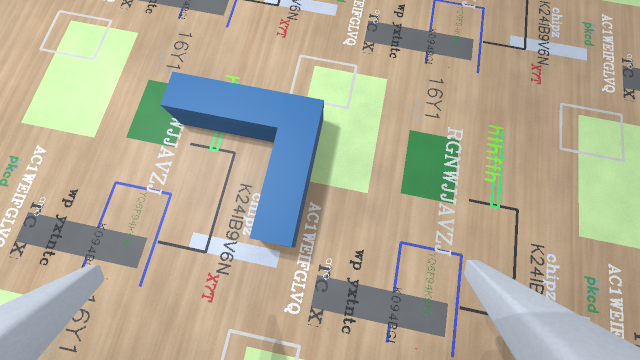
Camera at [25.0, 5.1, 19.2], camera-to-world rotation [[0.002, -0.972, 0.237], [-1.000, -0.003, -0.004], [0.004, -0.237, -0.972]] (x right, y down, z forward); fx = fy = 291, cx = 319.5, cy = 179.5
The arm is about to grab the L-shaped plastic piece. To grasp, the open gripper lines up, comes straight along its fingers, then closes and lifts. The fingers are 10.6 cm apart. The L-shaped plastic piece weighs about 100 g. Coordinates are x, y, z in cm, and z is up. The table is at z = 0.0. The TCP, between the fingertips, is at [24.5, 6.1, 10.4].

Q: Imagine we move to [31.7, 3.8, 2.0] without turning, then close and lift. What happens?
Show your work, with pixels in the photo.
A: Open fingertips: [255, 143] and [423, 141]
Their height above the table: 2.0 cm
Way in: clear.
The fingers overlap it by 1.3 cm from their tips.
Width at the pads: 2.3 cm
Once gripped, the pads press on it head-on.
Weight: about 100 g
Center of mass: [263, 142]
The pads can hold that.
Answer: It's held firmly, and lifts cleanly.
